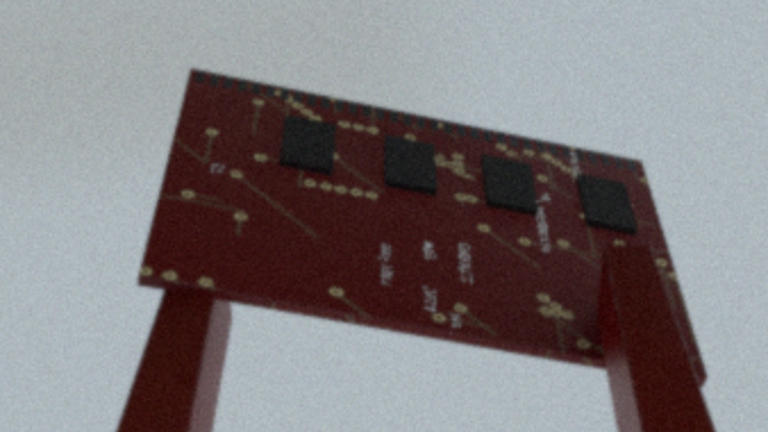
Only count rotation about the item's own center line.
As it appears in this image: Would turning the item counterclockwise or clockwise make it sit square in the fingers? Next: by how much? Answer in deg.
Counterclockwise, 14°
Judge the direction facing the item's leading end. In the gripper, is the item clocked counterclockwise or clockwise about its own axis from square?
Counterclockwise
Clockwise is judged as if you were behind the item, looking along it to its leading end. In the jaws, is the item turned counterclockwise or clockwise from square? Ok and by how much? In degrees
Clockwise, 14°
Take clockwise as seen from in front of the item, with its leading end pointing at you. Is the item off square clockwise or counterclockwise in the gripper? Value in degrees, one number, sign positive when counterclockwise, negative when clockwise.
14
